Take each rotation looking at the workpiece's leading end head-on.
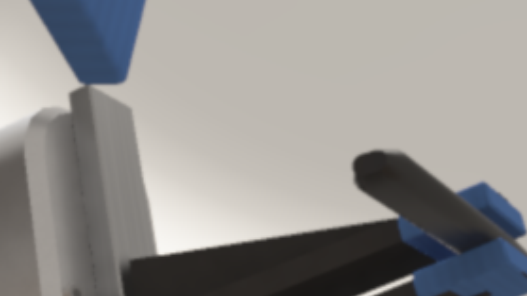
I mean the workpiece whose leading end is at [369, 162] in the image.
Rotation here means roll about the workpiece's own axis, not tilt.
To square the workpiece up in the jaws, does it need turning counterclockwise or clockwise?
counterclockwise
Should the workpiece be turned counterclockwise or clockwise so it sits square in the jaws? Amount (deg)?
counterclockwise, 7°
